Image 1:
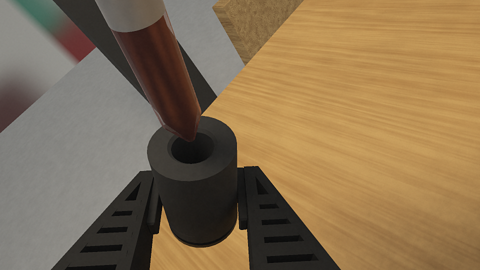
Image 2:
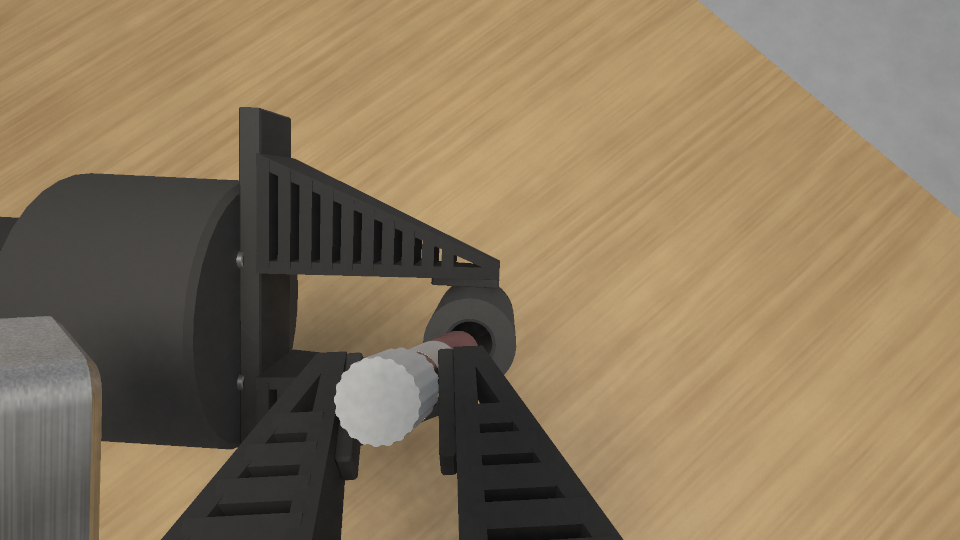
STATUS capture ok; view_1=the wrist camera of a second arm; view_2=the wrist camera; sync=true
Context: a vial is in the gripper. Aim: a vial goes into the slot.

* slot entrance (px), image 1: (192, 145)
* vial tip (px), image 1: (190, 138)
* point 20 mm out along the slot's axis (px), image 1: (182, 82)
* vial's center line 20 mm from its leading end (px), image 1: (164, 78)
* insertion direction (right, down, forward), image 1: [0.00, 0.71, 0.71]
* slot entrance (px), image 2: (469, 344)
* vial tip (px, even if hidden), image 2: (464, 347)
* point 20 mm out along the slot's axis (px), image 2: (464, 367)
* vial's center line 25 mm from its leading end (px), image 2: (443, 360)
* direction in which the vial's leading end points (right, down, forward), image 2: [0.14, 0.02, 0.99]
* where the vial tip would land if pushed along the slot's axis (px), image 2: (465, 344)
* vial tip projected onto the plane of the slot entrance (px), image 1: (192, 147)
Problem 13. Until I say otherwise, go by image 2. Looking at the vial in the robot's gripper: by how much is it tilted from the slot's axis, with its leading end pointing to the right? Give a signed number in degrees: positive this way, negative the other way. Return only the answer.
6
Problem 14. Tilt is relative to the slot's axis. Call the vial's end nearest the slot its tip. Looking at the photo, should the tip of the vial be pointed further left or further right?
It should be pointed further left.
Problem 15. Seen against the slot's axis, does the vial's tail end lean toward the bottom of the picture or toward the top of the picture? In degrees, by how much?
9° up
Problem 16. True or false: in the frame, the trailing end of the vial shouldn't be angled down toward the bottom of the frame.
False
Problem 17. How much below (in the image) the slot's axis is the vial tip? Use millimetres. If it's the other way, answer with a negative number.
-0.1
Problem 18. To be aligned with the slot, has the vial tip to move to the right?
yes
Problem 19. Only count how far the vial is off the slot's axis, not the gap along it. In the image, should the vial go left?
No
